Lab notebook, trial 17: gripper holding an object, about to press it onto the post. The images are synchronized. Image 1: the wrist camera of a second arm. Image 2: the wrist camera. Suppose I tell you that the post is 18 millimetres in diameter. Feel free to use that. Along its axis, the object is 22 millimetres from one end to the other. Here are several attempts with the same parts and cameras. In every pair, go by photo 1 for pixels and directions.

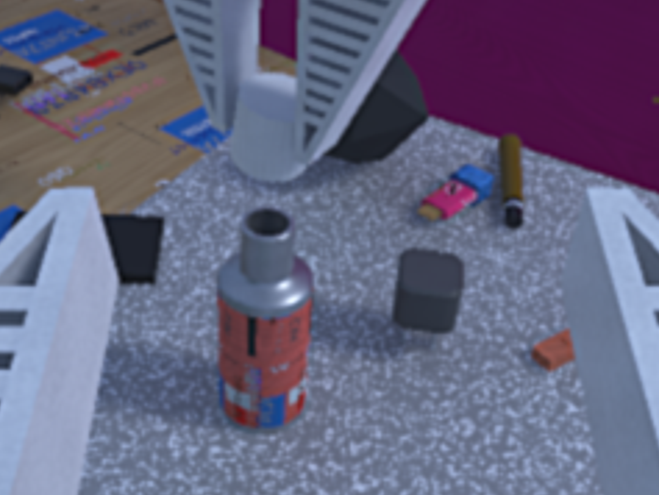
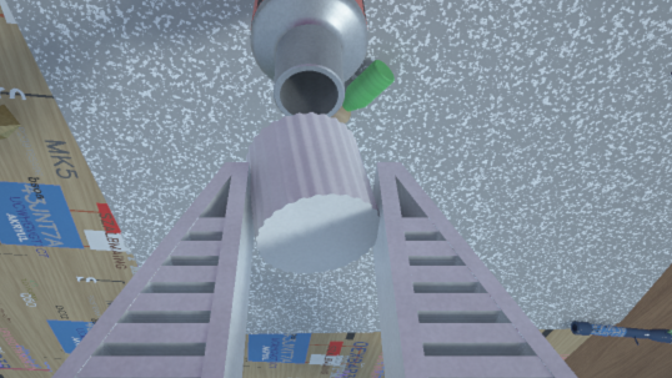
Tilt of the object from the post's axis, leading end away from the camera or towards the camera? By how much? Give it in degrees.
5.4° away
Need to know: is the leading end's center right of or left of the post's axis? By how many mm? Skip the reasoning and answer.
0.3 mm left
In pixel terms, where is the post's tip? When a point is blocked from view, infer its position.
[267, 222]
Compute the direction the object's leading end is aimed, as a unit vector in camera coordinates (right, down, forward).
[-0.20, 0.68, 0.70]

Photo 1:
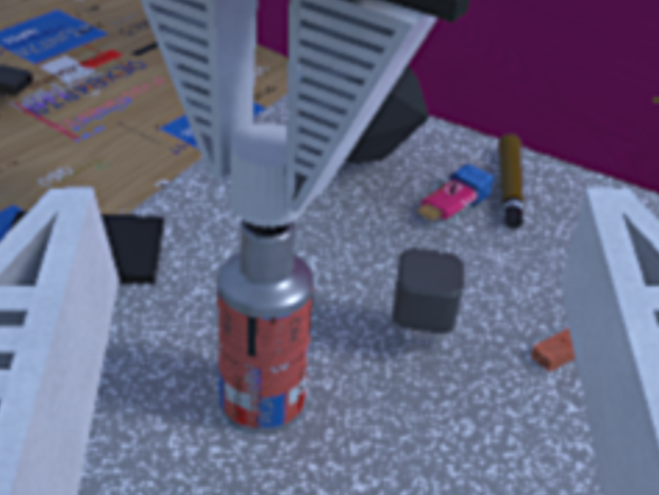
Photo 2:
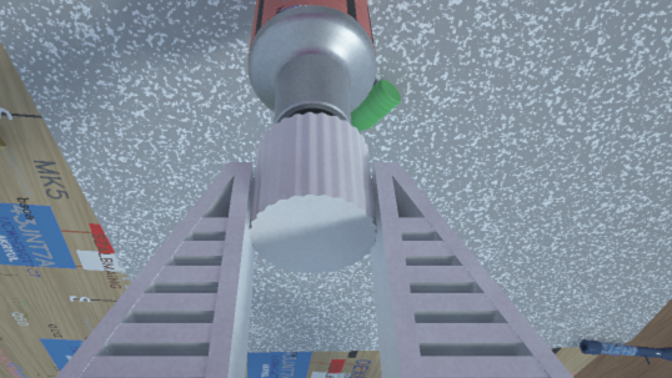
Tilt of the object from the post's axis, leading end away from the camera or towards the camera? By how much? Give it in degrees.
0.0°
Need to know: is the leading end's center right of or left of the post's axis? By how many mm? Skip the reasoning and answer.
0.0 mm
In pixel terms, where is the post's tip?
[267, 222]
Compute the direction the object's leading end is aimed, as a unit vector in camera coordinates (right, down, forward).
[-0.07, 0.76, 0.65]

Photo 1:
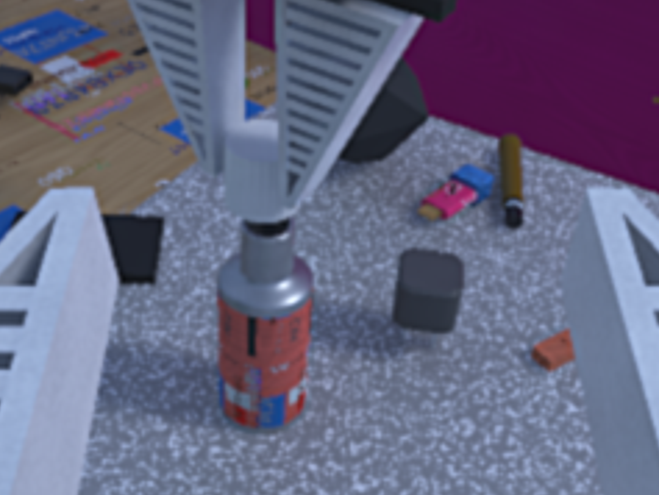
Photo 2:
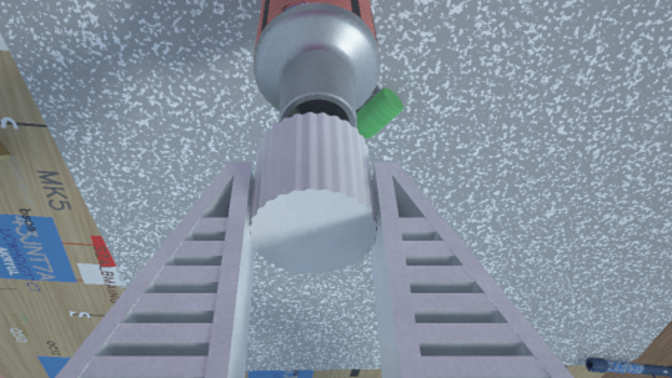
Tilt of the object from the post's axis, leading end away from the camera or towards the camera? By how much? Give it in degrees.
0.0°
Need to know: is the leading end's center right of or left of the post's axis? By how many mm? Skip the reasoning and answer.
1.9 mm left
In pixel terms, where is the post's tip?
[267, 222]
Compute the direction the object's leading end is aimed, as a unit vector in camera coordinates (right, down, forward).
[-0.07, 0.76, 0.65]

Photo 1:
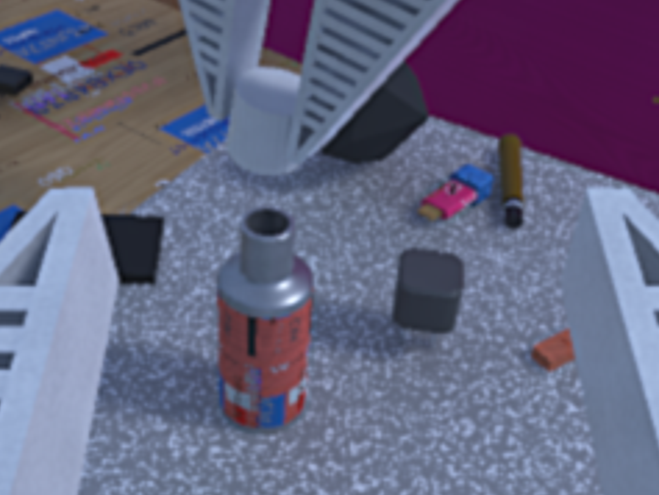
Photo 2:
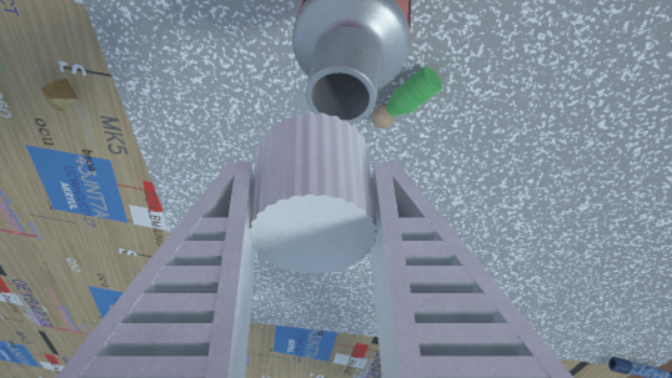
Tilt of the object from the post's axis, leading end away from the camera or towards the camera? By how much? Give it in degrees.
4.5° away
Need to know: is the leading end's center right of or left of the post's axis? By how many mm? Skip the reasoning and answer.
1.5 mm left
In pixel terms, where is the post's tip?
[267, 222]
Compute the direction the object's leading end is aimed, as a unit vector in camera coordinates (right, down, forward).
[-0.20, 0.69, 0.69]
